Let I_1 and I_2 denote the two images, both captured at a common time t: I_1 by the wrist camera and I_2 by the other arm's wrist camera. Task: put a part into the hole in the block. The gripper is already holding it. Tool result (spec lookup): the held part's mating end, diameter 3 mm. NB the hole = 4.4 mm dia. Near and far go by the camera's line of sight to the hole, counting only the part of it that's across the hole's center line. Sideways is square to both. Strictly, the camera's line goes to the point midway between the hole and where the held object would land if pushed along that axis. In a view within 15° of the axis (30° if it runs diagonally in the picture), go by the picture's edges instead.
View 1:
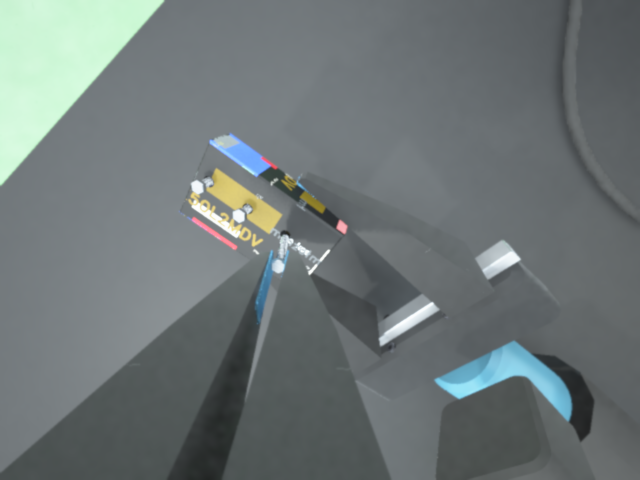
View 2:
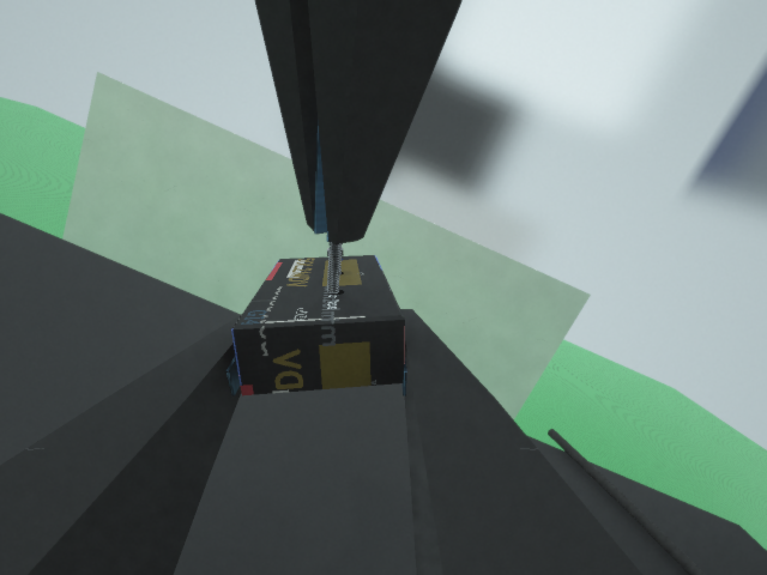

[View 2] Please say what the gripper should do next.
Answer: Tilt the part's tail end 6° to the left and 10° away from the viewer, pivoting on its tip. Shift the part 0.9 mm to the right and 0.6 mm away from the viewer. Then slide it straight in.
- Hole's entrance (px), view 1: (285, 235)
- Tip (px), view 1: (285, 238)
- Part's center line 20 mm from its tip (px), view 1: (278, 266)
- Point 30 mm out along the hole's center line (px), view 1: (254, 279)
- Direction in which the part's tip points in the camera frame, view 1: [0.02, -0.47, 0.88]
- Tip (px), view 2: (332, 291)
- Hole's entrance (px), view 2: (336, 292)
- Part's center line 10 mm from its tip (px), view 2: (334, 254)
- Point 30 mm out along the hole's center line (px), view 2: (329, 165)
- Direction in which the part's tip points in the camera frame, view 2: [-0.11, 0.88, 0.46]
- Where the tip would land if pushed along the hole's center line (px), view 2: (332, 293)
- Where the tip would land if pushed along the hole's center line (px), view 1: (285, 237)
